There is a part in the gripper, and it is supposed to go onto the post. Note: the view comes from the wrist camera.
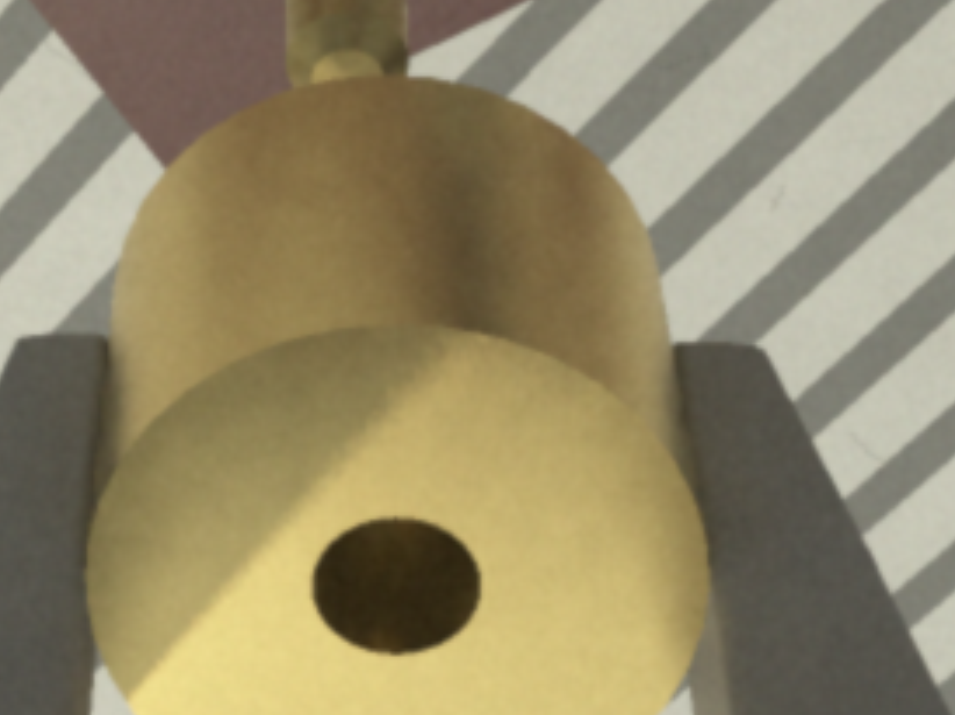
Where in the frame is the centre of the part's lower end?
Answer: [386, 310]
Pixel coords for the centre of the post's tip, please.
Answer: [347, 78]
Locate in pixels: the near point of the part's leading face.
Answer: [381, 71]
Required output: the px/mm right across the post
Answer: 20.4
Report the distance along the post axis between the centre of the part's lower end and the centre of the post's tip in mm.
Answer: 16 mm
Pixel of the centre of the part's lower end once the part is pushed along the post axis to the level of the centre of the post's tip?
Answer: [379, 87]
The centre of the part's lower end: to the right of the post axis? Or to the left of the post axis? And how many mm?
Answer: Right, 2 mm
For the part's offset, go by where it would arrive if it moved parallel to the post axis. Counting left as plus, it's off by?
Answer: -2 mm
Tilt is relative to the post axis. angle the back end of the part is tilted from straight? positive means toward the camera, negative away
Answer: +7°
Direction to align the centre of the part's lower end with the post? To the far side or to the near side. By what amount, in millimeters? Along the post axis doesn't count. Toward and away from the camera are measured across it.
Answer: Near side, 1 mm
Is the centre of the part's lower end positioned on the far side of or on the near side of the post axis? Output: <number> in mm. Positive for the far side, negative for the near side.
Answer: +1
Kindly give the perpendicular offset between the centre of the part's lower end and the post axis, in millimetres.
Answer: 2 mm
